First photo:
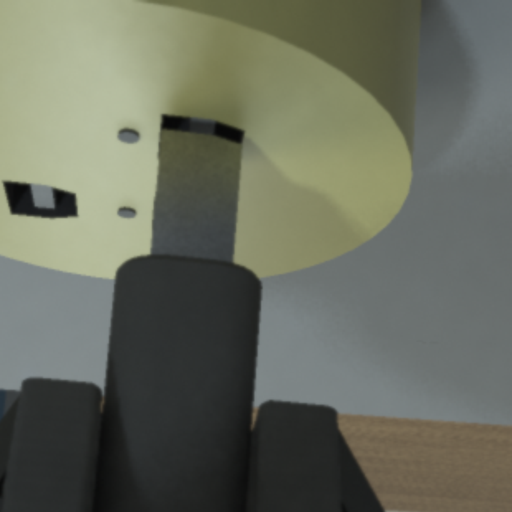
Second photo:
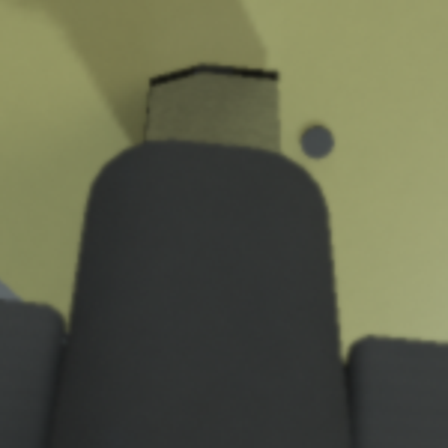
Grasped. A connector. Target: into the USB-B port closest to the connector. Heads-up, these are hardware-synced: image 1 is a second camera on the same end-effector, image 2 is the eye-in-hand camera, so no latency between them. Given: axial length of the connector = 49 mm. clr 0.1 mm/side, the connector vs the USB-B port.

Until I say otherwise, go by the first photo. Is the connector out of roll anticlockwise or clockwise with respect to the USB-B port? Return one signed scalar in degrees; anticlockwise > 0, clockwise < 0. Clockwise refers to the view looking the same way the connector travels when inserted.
0.0
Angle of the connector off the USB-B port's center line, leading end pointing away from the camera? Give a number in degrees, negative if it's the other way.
+0.1
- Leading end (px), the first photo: [199, 153]
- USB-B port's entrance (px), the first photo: [200, 142]
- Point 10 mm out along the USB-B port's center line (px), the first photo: [191, 245]
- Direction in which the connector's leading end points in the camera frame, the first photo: [0.08, -0.99, 0.15]
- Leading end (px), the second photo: [208, 136]
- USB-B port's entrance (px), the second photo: [208, 129]
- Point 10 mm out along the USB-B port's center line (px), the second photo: [206, 206]
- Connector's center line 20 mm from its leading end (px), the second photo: [203, 305]
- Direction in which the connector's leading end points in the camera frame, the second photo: [0.01, -0.60, 0.80]
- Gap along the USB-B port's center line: 1.1 mm
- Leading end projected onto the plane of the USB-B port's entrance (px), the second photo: [208, 128]
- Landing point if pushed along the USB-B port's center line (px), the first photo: [200, 142]
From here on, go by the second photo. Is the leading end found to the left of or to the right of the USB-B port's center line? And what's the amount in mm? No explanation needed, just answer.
0.0 mm
